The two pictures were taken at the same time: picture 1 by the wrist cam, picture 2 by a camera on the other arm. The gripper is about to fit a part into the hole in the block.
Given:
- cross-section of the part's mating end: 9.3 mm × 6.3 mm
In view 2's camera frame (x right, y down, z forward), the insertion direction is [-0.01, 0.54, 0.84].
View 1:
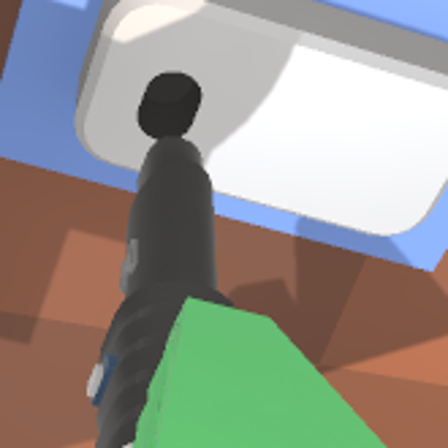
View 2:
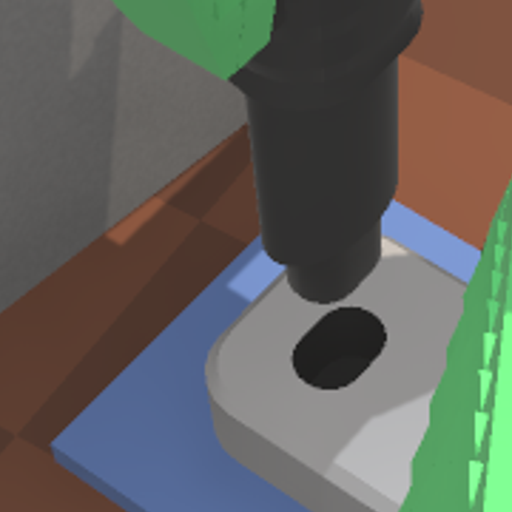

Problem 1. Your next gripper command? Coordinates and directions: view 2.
It's lined up and straight, so guide it straight in.
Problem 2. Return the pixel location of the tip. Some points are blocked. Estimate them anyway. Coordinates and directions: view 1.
[169, 169]
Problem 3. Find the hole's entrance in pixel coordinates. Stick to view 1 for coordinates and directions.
[169, 106]
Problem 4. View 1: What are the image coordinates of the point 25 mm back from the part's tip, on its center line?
[169, 319]
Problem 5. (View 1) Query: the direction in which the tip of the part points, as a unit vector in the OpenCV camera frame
[0.00, -0.69, 0.72]
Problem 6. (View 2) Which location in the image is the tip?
[334, 265]
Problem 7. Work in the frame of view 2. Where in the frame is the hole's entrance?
[339, 347]
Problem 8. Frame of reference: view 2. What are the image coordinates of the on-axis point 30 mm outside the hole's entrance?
[326, 132]
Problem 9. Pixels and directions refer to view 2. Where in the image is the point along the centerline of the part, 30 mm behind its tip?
[319, 15]
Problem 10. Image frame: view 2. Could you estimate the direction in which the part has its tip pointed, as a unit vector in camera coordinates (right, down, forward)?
[-0.01, 0.54, 0.84]
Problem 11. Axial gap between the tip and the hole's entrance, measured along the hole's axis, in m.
0.0127 m
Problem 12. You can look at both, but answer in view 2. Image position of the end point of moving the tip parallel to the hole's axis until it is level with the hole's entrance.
[339, 347]
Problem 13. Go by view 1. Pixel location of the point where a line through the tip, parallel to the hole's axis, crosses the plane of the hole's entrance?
[169, 106]
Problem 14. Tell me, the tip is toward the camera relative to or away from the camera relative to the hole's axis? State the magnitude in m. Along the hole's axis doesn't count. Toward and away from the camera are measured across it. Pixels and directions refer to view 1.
0.0000 m
